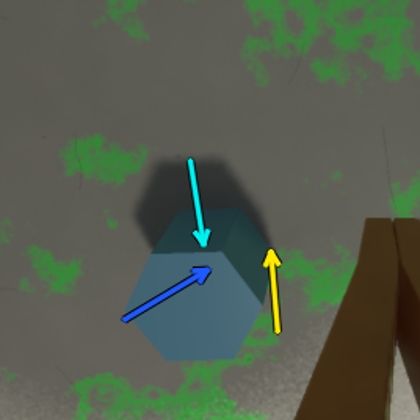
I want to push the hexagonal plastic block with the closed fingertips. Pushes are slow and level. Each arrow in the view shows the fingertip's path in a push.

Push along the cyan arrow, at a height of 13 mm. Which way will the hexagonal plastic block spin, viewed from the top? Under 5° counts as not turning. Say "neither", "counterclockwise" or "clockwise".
neither

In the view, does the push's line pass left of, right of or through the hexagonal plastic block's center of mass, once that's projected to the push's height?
Through it

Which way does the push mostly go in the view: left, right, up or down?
down

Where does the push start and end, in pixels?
From (190, 160) to (203, 244)
